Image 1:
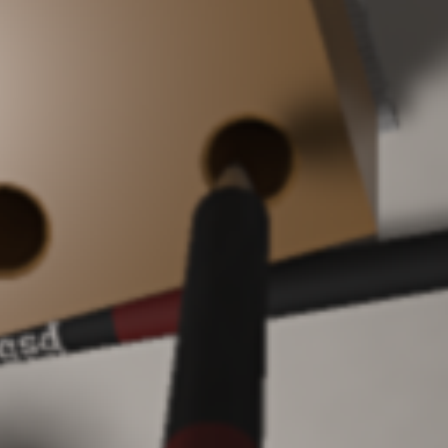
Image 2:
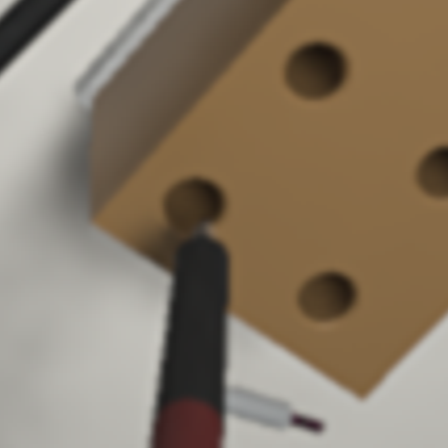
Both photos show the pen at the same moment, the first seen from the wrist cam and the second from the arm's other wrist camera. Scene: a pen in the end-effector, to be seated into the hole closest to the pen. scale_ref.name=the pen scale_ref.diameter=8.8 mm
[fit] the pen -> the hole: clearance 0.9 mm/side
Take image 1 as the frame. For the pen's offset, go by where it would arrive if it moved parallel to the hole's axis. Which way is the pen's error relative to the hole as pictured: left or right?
Left
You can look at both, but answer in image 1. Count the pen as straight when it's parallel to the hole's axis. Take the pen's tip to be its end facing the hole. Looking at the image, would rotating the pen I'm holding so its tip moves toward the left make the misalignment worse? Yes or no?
Yes
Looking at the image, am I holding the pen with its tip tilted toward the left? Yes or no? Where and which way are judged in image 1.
Yes
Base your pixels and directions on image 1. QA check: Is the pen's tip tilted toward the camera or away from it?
The tip is tilted 8° toward the camera.
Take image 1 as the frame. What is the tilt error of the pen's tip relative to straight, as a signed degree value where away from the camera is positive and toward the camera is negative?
-8°
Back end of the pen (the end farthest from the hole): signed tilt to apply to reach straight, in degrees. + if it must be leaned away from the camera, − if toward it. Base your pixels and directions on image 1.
-8°
